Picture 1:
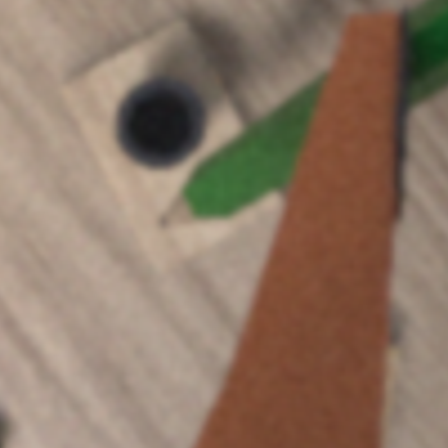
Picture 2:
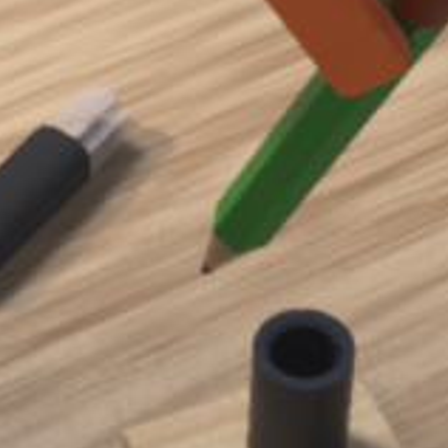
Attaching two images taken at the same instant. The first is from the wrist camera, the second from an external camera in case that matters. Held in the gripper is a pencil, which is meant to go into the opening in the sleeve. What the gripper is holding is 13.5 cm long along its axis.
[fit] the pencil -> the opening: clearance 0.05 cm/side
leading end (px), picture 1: (161, 224)
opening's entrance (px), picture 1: (160, 123)
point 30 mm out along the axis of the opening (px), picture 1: (160, 123)
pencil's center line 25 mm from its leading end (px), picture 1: (210, 192)
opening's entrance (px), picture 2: (304, 348)
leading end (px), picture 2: (204, 272)
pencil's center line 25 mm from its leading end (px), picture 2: (241, 224)
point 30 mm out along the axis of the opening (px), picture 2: (312, 237)
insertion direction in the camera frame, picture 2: [-0.03, 0.74, 0.67]
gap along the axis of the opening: 19 mm
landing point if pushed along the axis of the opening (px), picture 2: (201, 341)
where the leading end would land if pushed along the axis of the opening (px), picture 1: (162, 217)
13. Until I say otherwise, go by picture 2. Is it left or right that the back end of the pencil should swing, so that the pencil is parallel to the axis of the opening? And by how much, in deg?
14 degrees left
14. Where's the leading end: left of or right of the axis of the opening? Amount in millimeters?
18 mm left
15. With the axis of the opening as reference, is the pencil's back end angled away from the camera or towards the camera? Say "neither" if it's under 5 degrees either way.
towards
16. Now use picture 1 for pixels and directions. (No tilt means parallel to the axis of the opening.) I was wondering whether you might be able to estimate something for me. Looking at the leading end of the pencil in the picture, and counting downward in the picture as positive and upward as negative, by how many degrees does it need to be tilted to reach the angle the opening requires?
-16°
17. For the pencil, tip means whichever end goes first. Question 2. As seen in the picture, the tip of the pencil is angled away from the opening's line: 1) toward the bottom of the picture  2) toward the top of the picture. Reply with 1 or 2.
1
